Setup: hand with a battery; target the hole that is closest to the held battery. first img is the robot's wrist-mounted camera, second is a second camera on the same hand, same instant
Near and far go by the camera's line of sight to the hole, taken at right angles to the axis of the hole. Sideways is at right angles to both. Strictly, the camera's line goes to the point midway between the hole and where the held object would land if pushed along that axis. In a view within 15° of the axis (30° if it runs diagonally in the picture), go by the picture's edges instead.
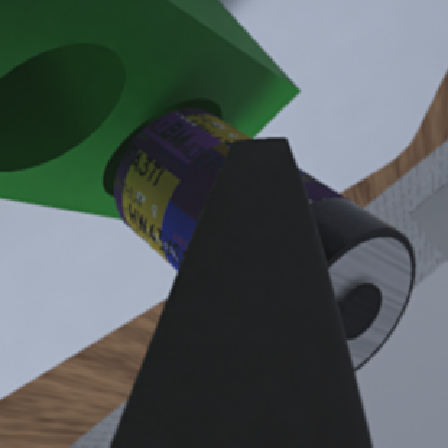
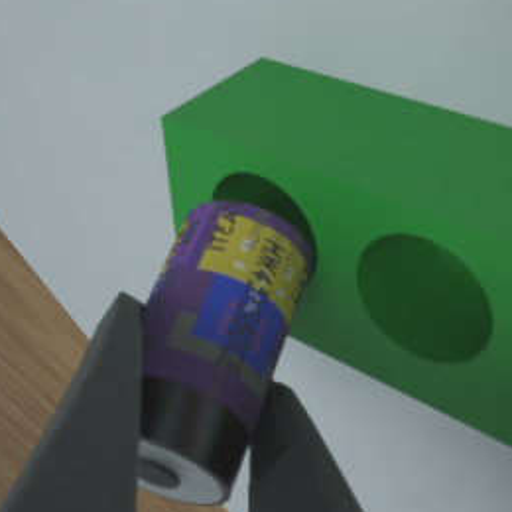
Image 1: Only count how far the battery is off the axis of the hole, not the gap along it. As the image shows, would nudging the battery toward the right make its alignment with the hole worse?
No

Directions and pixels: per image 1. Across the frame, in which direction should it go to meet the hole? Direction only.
right

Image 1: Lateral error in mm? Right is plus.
-1 mm

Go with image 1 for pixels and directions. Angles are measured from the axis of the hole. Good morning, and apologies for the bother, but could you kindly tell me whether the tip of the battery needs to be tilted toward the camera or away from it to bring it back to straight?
Toward

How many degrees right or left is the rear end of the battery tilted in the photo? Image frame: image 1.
10° right.
